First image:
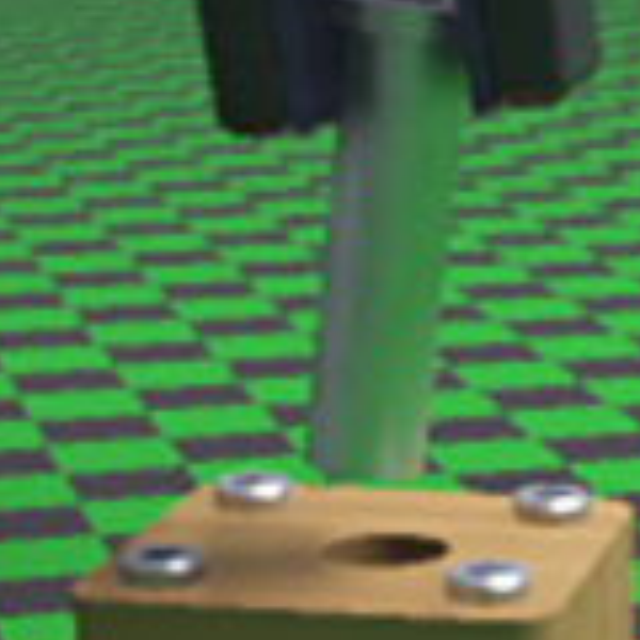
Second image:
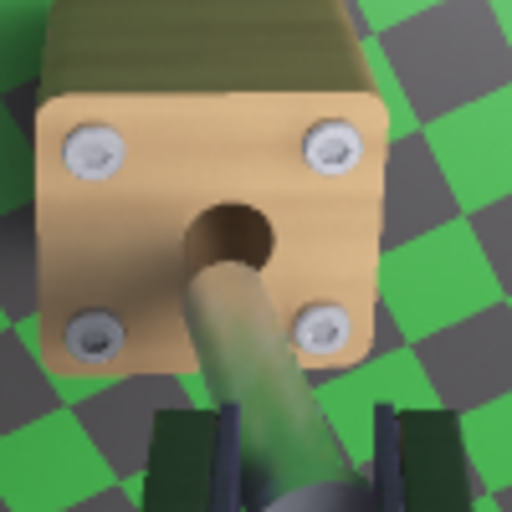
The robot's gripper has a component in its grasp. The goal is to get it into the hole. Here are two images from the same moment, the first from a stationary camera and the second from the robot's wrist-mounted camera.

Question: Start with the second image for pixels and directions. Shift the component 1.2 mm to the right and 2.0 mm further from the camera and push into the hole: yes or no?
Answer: No. That move goes the wrong way. Tilt the component's tail end 8° to the left, pivoting on its tip. Move the component 1.2 mm to the right and 2.0 mm nearer to the camera. Then guide it straight in.
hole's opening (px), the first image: (386, 550)
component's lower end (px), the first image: (363, 465)
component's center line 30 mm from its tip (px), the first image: (409, 31)
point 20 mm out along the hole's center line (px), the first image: (376, 270)
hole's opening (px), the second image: (229, 243)
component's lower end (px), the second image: (224, 300)
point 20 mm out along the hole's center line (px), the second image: (246, 368)
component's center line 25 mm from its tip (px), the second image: (291, 477)
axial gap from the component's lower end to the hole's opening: 6.7 mm
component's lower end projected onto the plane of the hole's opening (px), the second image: (219, 261)
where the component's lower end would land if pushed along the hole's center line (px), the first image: (366, 557)
